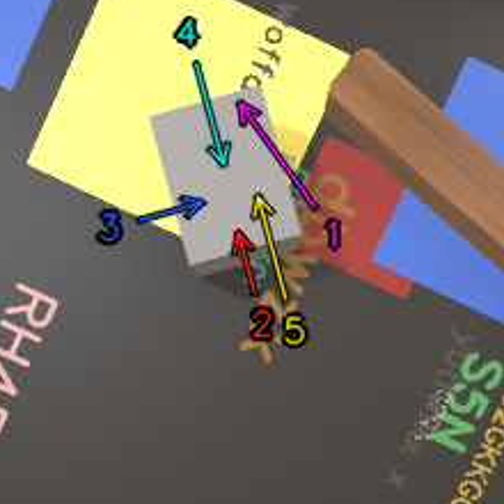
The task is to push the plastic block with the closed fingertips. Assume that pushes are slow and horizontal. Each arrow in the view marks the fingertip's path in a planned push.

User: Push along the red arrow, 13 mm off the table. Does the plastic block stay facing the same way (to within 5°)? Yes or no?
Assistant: Yes
